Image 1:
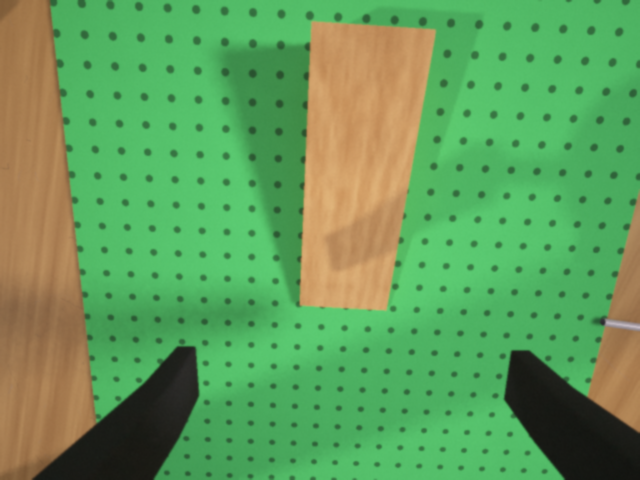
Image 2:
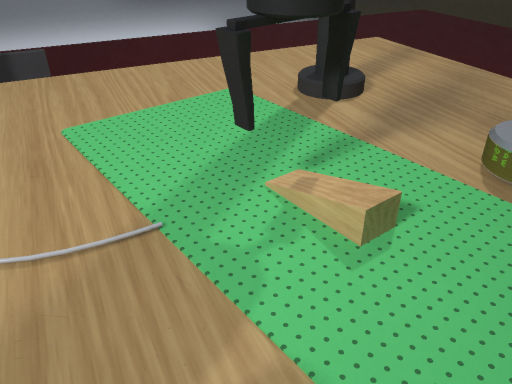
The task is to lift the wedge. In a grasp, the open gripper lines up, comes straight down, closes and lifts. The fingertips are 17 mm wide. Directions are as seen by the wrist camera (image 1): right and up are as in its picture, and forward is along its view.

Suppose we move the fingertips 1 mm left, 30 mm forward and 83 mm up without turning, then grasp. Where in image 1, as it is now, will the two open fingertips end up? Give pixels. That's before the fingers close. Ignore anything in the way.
(219, 117) and (465, 120)

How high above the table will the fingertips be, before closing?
15 mm

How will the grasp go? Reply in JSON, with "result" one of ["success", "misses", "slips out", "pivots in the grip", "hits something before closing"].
{"result": "success"}

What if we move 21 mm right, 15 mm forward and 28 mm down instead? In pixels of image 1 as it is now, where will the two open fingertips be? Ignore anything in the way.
(276, 441) and (550, 445)

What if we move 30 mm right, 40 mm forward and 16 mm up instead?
(306, 296) and (536, 299)

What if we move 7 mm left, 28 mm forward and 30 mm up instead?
(203, 264) and (451, 267)

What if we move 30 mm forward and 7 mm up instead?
(223, 325) and (468, 328)
